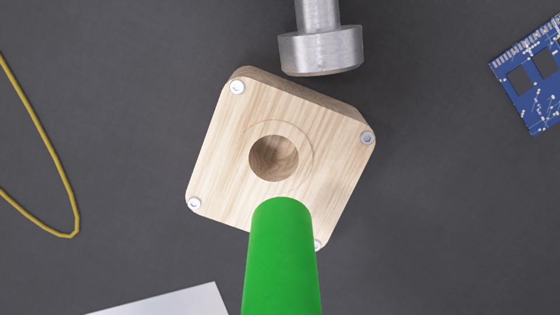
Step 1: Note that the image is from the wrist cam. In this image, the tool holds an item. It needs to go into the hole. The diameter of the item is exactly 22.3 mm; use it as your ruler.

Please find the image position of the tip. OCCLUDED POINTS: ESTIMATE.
[281, 219]
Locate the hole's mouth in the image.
[273, 158]
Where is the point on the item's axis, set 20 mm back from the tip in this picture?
[281, 254]
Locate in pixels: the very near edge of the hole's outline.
[274, 134]
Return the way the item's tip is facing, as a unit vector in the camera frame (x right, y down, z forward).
[0.00, -0.45, 0.89]
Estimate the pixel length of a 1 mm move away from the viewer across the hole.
2.1
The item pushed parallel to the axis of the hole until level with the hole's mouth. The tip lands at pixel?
[281, 176]
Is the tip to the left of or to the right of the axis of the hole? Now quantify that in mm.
Right, 3.7 mm
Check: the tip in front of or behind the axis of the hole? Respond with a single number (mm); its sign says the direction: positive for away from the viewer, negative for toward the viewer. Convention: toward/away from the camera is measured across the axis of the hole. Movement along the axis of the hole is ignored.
+8.6
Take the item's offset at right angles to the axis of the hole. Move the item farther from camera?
No
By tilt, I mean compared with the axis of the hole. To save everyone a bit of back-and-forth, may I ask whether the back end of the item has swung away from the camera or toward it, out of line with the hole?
Away
